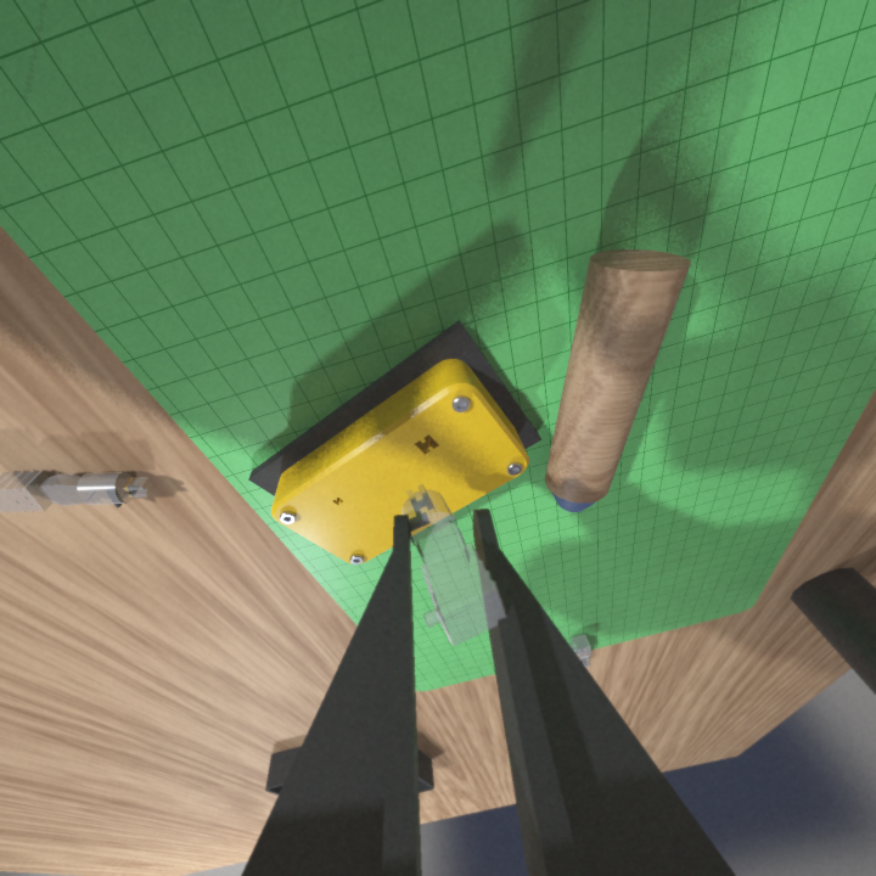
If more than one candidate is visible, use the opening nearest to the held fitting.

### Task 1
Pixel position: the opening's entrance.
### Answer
(427, 444)
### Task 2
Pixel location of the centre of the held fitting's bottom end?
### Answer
(417, 494)
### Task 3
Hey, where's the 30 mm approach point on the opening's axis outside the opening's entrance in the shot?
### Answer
(441, 531)
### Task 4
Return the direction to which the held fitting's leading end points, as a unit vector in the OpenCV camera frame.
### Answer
[-0.27, -0.35, 0.90]
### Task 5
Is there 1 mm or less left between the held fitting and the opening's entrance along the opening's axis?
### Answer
No
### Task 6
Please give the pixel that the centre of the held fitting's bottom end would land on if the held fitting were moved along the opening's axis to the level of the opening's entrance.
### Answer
(412, 454)
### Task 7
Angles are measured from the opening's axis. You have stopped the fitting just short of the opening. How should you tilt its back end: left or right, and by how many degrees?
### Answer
Left, 10°
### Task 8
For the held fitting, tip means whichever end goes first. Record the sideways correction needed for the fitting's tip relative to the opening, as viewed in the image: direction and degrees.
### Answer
Right, 10°
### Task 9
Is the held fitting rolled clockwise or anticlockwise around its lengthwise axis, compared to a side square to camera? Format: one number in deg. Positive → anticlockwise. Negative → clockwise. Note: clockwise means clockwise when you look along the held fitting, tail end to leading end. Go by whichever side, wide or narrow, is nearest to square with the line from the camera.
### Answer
-2
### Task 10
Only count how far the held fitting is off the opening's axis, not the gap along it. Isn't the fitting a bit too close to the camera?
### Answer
No
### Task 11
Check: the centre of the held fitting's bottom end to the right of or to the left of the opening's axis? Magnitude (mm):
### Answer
4.4 mm left
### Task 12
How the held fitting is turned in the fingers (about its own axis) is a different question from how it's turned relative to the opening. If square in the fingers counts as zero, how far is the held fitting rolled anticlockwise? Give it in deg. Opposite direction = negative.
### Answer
+16
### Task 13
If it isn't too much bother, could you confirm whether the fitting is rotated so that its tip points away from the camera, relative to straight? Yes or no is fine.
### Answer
Yes
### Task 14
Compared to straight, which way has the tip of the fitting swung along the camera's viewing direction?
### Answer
Away from the camera
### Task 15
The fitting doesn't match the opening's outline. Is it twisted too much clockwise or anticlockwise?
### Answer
clockwise
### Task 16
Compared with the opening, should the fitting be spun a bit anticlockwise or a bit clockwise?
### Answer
anticlockwise
